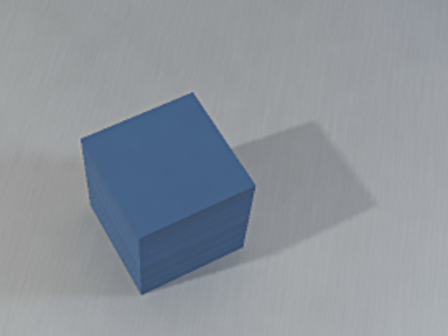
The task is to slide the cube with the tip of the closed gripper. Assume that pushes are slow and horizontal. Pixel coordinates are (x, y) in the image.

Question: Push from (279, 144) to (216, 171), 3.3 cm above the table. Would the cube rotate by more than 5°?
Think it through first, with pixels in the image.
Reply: In the image, it goes mostly left.
The center of mass is at (166, 196). Projected to the push's height, it's at (166, 173).
The push's line passes below the center of mass.
Pushing left, below the center of mass, turns it clockwise.
Answer: Yes
